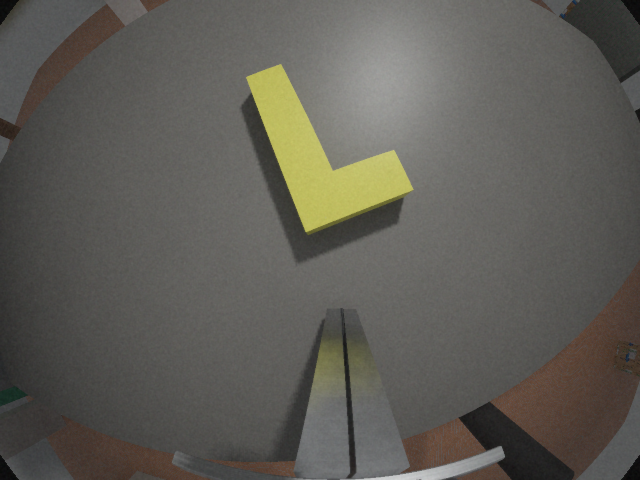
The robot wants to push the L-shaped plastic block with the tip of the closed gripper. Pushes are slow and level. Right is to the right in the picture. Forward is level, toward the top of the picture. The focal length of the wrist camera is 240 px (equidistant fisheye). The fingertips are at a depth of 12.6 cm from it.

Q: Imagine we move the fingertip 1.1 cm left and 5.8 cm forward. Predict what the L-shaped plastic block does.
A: It slides along with almost no turn.

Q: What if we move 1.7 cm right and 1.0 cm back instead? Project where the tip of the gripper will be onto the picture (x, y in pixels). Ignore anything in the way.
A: [370, 329]

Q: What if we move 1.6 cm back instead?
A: [340, 341]
